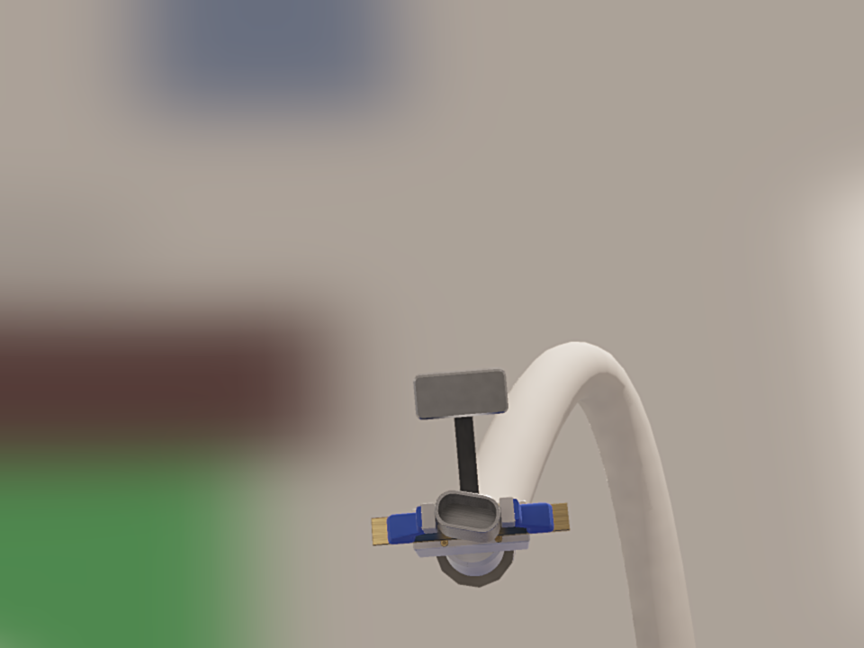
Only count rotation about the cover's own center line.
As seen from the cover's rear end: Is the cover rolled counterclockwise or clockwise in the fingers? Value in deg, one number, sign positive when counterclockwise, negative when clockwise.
14
